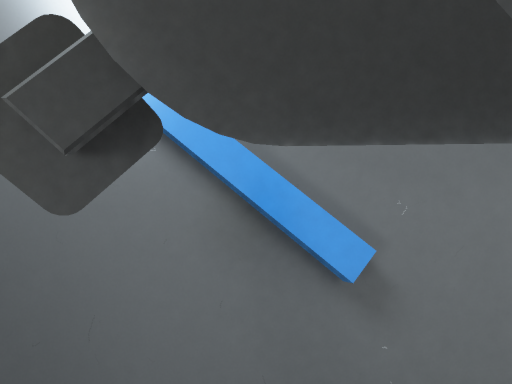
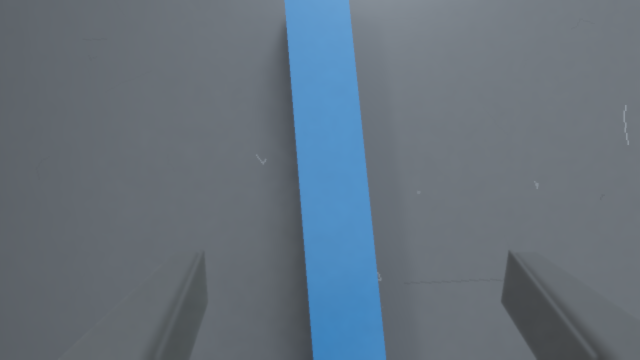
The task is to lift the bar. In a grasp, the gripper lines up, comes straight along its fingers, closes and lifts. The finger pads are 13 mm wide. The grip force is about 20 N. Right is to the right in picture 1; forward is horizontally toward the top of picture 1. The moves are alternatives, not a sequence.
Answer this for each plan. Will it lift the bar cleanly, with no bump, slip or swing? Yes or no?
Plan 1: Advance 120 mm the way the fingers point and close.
Yes
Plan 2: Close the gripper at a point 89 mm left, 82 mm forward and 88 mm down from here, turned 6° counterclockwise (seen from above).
No
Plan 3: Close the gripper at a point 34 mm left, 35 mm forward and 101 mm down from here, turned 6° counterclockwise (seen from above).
Yes
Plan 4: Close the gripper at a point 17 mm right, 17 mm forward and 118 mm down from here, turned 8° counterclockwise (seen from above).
No
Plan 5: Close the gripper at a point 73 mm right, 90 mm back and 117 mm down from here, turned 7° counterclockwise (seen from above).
No
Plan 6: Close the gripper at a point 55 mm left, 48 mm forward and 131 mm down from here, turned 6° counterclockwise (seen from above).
No
